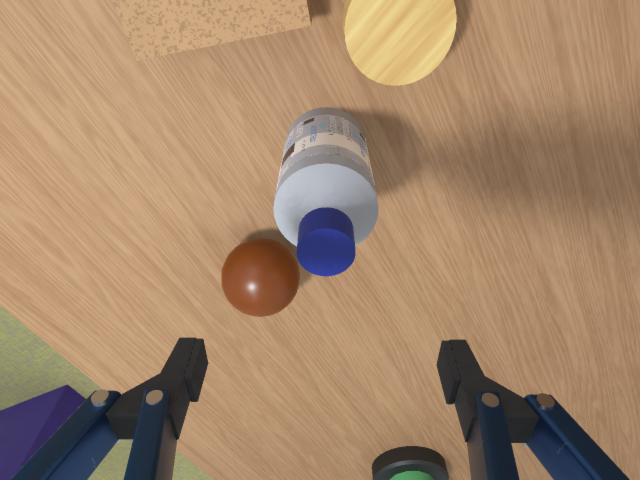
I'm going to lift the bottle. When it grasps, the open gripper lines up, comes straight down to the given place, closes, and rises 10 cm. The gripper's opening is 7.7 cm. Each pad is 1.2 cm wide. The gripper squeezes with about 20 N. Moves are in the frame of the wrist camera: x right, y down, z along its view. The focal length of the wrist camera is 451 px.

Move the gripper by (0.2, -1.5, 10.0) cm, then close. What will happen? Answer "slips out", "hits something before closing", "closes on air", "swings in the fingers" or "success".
closes on air
